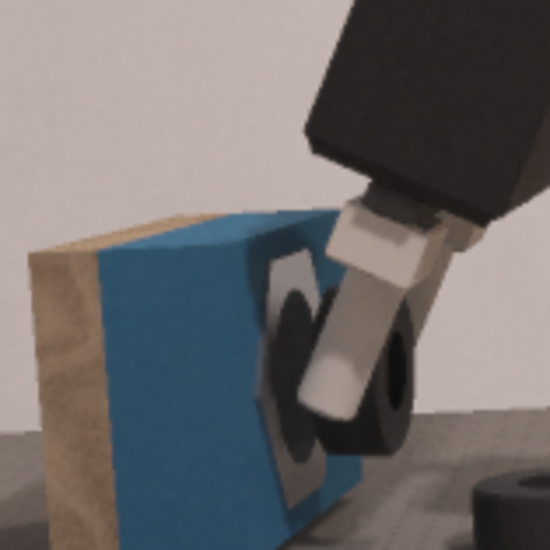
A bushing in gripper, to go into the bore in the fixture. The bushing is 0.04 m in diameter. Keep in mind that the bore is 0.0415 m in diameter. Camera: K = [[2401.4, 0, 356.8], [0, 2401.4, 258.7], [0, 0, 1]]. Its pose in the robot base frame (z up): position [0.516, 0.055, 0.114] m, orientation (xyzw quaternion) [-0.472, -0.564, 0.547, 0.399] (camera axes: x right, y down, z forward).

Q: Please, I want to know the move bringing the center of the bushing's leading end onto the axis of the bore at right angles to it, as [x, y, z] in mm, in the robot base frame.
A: [0.1, 0.0, -1.2]

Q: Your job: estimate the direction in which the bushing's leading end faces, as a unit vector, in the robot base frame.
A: [-0.03, -1.00, 0.04]

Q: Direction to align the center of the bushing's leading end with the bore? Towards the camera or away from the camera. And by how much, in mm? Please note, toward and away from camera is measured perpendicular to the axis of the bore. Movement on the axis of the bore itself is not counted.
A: Can't tell exactly from this view: probably between 4 mm towards and 9 mm away. I'd look again from closer, or from another side.

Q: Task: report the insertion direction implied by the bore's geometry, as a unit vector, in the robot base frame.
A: [0.00, -1.00, 0.00]

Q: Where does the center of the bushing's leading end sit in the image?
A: x=333, y=370

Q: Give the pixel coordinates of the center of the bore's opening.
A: x=298, y=376

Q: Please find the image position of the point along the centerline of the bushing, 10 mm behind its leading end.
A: x=374, y=370

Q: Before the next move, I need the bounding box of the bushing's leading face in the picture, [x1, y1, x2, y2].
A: [309, 285, 355, 455]

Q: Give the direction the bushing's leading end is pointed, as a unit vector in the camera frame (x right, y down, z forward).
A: [-0.96, 0.00, 0.26]

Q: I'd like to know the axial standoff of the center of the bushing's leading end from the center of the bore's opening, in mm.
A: 8

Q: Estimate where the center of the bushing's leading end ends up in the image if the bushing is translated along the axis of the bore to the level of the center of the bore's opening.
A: x=298, y=371
